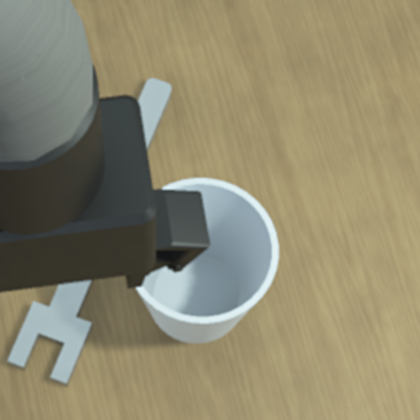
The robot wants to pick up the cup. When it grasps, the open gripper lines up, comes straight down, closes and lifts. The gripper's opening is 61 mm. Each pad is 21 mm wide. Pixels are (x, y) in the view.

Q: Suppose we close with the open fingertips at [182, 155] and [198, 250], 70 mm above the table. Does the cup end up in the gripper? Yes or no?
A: Yes
